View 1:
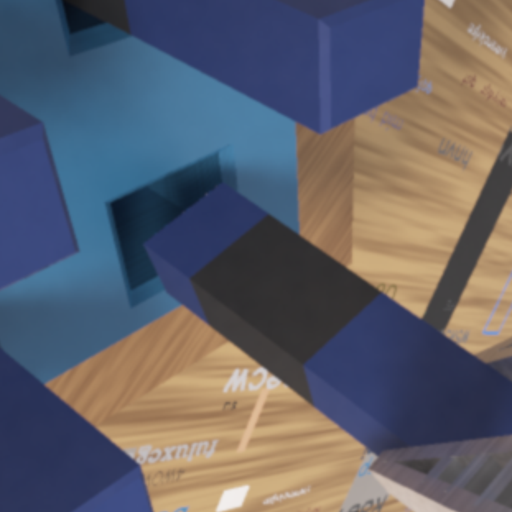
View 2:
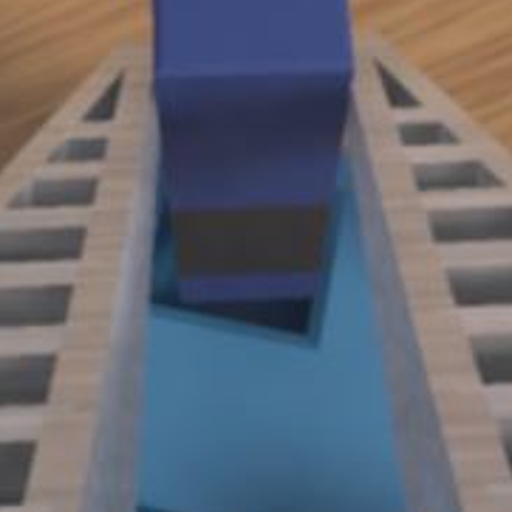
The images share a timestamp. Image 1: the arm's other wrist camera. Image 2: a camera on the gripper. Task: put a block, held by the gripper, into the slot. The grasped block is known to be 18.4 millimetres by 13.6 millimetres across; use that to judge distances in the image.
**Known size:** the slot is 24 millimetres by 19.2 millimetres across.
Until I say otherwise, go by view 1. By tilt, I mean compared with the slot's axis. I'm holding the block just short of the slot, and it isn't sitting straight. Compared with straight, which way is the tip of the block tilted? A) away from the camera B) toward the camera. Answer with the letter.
B
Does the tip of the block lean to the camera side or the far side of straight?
It leans to the camera side, by 4°.
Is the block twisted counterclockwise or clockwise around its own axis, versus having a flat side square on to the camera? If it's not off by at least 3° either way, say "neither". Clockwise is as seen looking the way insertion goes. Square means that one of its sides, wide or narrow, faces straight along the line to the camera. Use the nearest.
clockwise
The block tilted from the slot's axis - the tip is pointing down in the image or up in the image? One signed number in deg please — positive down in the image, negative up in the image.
-3
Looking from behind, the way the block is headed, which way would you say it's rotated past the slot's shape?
Counterclockwise.
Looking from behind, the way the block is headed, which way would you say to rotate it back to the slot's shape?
Clockwise.
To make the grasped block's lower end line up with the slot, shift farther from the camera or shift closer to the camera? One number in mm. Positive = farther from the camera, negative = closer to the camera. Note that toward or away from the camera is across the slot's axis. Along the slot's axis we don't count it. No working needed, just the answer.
2.1
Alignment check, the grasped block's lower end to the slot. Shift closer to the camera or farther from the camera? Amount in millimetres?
farther, 2.1 mm
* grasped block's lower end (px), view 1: (191, 236)
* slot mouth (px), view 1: (181, 226)
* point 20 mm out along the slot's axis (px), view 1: (256, 274)
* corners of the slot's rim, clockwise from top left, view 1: (117, 207), (226, 156), (235, 242), (137, 295)
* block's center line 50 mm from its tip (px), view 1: (398, 388)
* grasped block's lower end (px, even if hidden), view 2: (246, 252)
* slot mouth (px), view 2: (236, 249)
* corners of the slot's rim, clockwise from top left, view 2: (170, 169), (330, 201), (306, 333), (139, 299)
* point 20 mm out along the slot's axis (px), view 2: (234, 214)
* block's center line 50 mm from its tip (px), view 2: (248, 112)
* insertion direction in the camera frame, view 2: [0.01, 0.45, 0.89]
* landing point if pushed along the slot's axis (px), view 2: (247, 260)
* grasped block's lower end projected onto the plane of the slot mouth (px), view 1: (172, 224)
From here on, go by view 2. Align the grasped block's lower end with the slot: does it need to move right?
no
